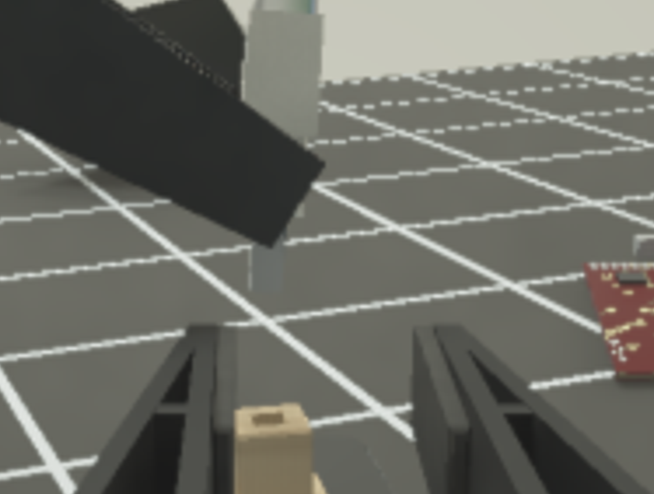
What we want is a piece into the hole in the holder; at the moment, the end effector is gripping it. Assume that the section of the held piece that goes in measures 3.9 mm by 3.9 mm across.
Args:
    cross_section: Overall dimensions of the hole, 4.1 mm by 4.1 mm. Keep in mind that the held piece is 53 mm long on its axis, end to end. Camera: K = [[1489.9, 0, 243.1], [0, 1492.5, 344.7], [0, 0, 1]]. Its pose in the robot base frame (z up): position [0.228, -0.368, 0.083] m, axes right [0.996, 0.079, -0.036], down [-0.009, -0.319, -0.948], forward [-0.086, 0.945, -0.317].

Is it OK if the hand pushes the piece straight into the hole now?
Not yet. Tilt the piece's top 6° to the left and 9° toward the viewer, pivoting on its lower end. Twist it 7° anticlockwise, as seen from its top. Then push it straight in.

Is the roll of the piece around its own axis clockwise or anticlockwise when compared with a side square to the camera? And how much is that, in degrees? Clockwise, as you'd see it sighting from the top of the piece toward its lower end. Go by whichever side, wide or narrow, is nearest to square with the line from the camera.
Hard to tell from this view: somewhere between 38° clockwise and 13° anticlockwise. I'd look again from closer, or from another side.

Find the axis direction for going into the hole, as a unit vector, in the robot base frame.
[0.00, 0.00, -1.00]

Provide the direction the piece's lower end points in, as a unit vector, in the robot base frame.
[-0.10, -0.16, -0.98]

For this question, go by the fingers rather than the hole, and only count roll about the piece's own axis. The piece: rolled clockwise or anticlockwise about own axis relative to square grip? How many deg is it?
Hard to tell from this view: somewhere between 13° clockwise and 38° anticlockwise. A closer look or another angle would help.
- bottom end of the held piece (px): (264, 290)
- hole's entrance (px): (268, 419)
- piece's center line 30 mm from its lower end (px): (284, 35)
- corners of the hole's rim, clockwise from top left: (249, 414), (282, 412), (288, 423), (255, 426)
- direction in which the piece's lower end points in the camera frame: [-0.07, 0.98, 0.17]
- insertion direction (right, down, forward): [0.04, 0.95, 0.32]
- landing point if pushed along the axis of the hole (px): (268, 419)
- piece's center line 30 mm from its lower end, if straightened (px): (256, 36)
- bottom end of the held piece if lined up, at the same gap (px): (264, 290)
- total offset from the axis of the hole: 0 mm
